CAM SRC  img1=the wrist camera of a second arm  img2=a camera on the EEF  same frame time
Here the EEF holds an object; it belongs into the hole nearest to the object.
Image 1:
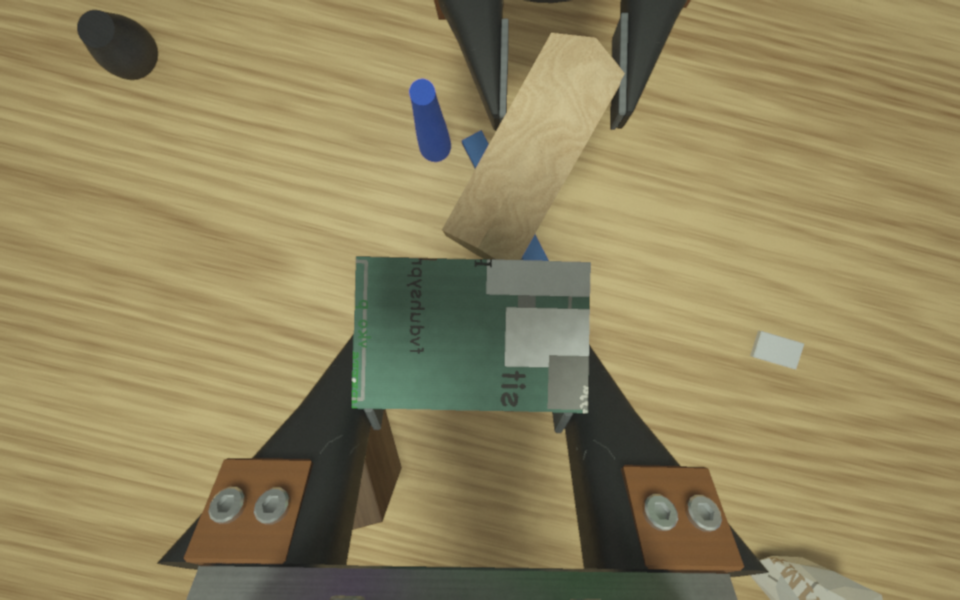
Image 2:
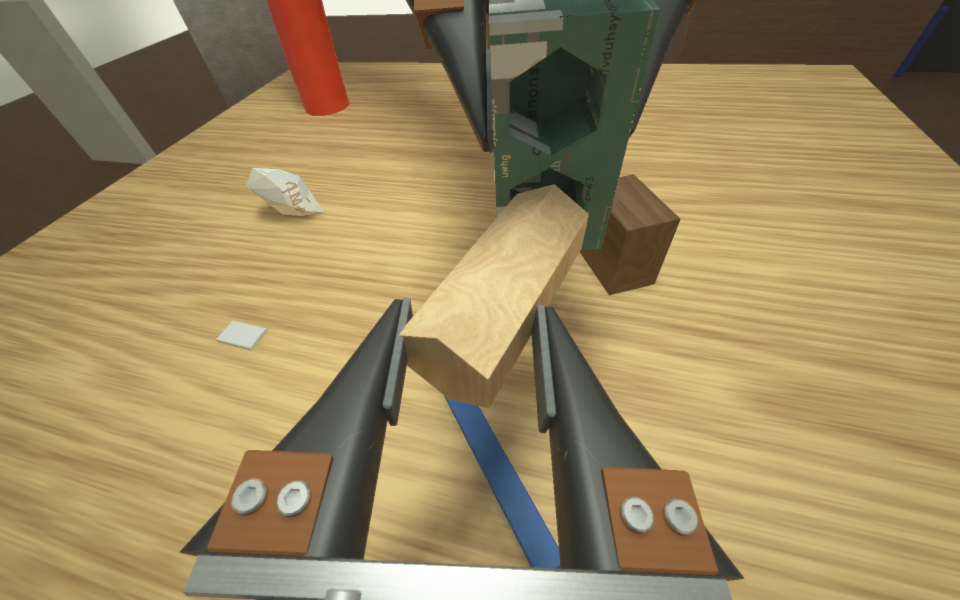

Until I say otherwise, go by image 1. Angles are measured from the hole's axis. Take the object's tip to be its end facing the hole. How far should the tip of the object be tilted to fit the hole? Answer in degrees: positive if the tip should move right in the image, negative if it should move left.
+28°

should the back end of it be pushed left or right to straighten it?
left

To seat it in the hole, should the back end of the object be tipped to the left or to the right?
left

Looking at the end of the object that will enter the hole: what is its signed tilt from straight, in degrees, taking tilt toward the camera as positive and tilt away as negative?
-2°

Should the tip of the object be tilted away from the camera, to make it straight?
No

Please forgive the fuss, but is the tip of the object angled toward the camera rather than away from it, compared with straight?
No
